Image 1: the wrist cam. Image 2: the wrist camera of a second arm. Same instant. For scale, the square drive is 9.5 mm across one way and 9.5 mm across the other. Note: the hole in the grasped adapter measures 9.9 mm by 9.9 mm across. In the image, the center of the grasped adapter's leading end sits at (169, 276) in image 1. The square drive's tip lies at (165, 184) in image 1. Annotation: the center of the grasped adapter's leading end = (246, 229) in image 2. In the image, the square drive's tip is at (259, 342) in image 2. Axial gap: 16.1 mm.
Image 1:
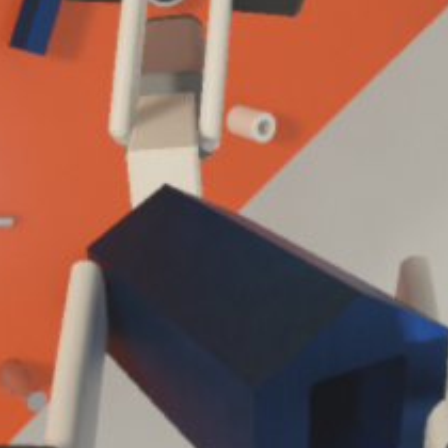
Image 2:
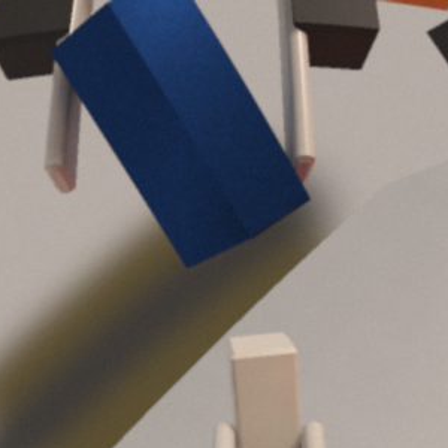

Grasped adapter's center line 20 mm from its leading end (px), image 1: (254, 341)
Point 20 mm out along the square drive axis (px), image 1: (162, 239)
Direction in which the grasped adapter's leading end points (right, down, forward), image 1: [-0.50, -0.32, 0.81]
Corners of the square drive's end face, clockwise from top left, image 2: (229, 337), (282, 332), (292, 347), (234, 352)
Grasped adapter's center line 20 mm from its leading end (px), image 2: (177, 115)
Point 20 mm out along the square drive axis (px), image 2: (250, 205)
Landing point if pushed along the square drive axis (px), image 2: (253, 331)
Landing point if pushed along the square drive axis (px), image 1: (170, 228)
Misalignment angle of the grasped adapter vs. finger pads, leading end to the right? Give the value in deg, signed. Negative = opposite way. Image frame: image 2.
30
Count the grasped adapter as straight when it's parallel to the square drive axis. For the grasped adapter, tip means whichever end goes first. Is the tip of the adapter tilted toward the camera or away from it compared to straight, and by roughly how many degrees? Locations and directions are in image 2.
Away from the camera, 4°
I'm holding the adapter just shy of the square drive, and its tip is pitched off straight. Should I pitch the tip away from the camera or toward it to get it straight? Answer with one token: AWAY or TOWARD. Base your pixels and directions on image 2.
TOWARD
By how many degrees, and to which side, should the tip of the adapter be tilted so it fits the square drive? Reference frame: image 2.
25° to the left
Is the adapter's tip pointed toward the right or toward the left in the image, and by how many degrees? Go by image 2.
Toward the right, 25°
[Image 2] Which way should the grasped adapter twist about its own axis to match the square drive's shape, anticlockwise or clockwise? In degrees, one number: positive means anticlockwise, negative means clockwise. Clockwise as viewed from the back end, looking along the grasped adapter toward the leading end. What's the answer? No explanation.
3
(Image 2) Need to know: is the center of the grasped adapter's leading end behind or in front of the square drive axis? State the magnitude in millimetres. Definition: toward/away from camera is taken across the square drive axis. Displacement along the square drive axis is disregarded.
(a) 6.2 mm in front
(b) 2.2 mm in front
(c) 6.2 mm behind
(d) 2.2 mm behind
c
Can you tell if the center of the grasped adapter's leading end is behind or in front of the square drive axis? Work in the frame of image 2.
Behind
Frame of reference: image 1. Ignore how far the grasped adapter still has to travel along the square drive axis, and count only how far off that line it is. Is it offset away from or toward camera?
Away
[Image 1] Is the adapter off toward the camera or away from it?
away
